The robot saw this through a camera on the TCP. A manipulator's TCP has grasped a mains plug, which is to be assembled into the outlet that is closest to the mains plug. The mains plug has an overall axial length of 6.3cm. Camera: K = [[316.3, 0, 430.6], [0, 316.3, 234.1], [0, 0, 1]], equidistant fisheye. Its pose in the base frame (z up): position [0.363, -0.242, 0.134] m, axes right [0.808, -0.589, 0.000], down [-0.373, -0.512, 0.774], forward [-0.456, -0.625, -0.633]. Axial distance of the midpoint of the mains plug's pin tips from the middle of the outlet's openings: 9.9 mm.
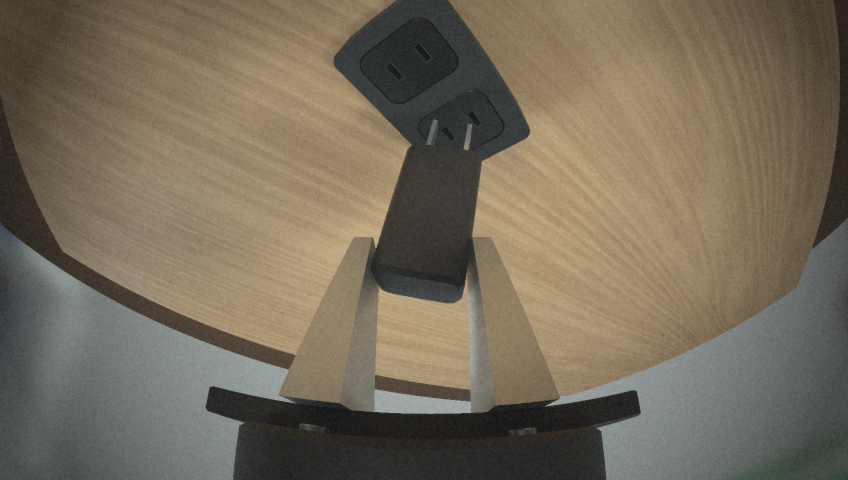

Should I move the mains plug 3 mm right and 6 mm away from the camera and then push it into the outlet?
Not yet. Tilt the mains plug's tail end 12° right and 8° toward the camera, pivoting on its tip. Twist it 36° counterclockwise, as seen from its tail end. Then make that move, and guide it straight in.
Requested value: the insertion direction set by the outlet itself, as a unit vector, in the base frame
[0.00, 0.00, -1.00]
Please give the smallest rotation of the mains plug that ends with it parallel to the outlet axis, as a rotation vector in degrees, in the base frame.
[-1, 14, 0]
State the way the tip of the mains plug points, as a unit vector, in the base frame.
[0.25, 0.02, -0.97]
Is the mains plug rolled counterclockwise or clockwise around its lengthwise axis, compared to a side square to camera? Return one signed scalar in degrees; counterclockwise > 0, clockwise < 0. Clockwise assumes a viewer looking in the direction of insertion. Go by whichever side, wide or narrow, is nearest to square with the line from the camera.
+7
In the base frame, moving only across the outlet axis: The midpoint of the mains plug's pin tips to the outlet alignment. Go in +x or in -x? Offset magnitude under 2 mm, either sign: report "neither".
neither
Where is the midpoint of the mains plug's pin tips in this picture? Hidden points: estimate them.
(452, 127)
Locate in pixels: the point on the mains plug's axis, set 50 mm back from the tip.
(426, 245)
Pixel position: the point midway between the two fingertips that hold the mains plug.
(422, 252)
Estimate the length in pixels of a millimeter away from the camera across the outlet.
2.1
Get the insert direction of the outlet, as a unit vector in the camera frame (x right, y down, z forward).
[0.00, -0.77, 0.63]
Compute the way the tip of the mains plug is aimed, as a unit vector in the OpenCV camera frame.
[0.18, -0.85, 0.49]
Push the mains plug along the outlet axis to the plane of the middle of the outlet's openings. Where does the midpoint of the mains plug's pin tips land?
(451, 114)
